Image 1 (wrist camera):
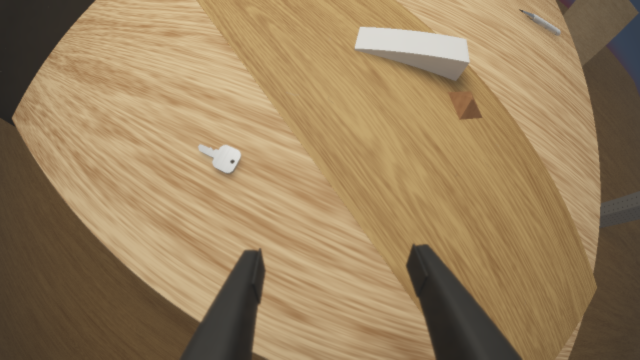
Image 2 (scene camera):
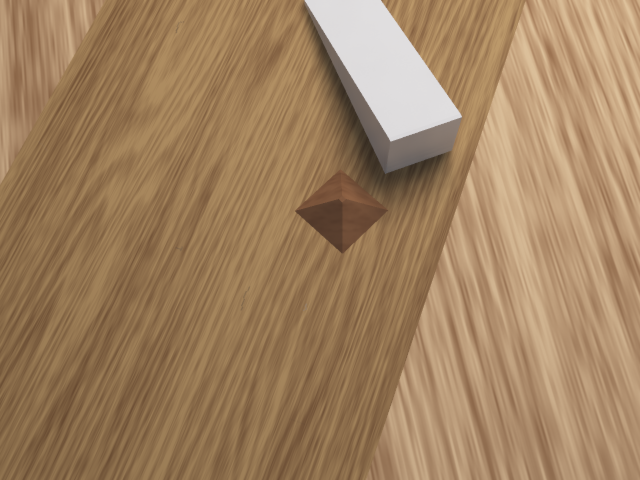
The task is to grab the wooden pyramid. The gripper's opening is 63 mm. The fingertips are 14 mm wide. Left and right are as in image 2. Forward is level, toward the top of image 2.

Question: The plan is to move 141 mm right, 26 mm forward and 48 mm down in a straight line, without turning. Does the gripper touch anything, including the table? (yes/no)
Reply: no
